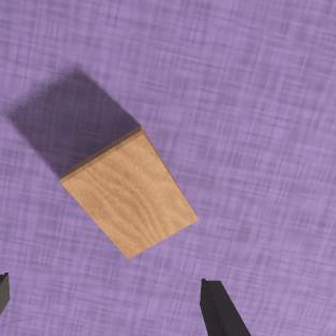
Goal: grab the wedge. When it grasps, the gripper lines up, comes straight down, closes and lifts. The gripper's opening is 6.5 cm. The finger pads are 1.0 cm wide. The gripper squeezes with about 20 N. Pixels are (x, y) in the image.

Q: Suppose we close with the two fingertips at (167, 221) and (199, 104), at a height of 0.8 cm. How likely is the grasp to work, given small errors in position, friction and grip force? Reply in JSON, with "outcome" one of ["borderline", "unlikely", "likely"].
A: {"outcome": "unlikely"}
